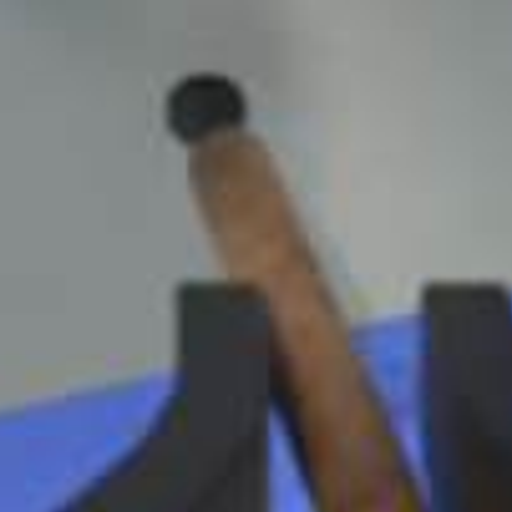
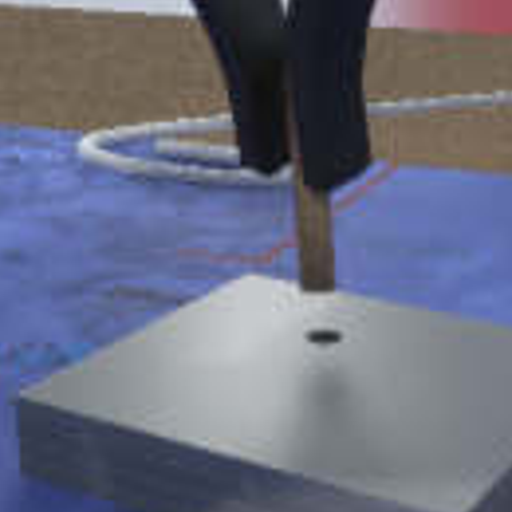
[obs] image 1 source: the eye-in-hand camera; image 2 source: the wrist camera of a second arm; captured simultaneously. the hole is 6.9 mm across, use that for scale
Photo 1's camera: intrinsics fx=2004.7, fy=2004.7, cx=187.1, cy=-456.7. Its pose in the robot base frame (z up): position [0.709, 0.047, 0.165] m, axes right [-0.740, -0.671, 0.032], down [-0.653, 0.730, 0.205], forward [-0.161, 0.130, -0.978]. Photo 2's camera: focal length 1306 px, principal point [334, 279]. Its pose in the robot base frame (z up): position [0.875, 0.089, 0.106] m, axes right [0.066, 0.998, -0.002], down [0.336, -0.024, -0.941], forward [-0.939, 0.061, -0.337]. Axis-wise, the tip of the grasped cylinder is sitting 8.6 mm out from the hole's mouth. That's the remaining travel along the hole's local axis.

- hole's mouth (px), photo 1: [206, 111]
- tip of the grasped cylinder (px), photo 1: [228, 165]
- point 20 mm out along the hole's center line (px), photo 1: [217, 246]
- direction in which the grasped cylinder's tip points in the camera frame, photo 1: [-0.22, -0.30, 0.93]
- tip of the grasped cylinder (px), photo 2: [318, 291]
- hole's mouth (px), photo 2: [324, 336]
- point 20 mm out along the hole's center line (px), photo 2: [323, 233]
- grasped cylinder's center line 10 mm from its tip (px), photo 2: [314, 237]
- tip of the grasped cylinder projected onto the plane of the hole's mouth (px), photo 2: [318, 334]
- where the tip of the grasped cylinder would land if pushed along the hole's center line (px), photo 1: [222, 111]

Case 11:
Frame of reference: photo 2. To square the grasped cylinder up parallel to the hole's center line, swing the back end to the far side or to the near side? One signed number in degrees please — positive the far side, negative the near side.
-12

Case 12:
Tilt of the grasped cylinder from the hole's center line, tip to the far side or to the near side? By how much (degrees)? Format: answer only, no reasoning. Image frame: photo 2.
12° to the near side

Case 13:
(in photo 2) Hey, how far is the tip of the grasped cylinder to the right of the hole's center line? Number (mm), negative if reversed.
-1.0

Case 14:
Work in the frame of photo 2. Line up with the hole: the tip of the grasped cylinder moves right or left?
right

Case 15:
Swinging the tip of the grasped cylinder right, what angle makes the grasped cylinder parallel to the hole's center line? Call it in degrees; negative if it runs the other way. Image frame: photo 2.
-4

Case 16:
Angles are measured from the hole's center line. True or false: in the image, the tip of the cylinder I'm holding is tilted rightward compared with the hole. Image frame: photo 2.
True

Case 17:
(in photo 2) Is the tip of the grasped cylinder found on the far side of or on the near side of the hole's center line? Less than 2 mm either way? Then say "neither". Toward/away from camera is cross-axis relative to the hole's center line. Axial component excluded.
neither

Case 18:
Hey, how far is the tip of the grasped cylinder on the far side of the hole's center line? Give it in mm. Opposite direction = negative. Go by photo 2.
1.0
